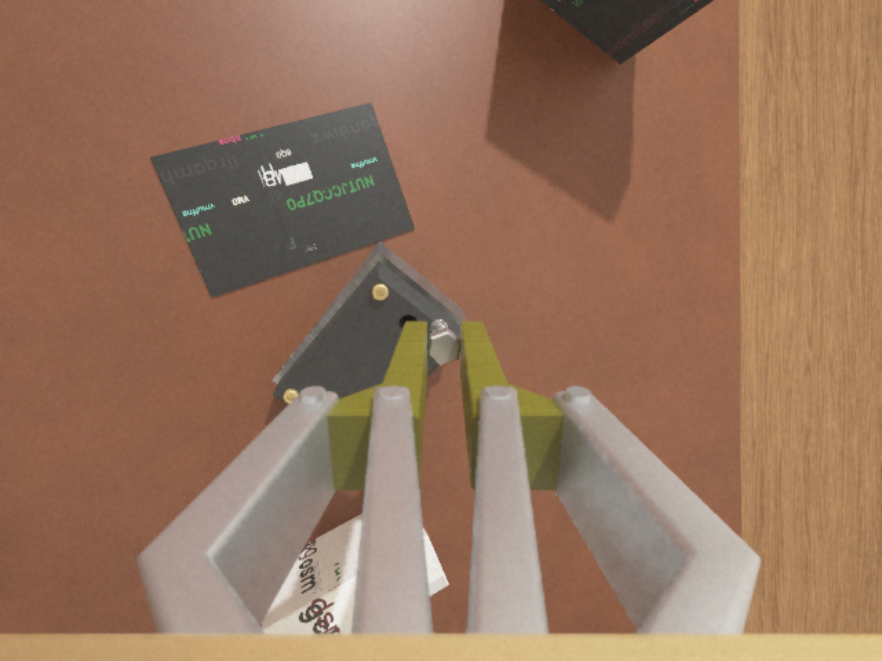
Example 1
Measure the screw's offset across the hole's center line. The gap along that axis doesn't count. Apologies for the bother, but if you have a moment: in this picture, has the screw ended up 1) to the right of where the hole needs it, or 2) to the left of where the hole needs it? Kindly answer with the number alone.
1
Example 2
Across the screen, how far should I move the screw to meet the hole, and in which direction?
10.4 mm to the left
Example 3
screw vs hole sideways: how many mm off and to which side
10.4 mm, right
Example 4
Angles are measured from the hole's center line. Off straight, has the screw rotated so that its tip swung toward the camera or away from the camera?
Away from the camera
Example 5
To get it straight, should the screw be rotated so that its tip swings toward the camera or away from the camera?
Toward the camera
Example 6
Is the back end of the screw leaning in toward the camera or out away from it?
toward
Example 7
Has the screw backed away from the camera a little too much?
No
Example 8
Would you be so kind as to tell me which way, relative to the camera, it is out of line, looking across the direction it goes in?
Toward the camera
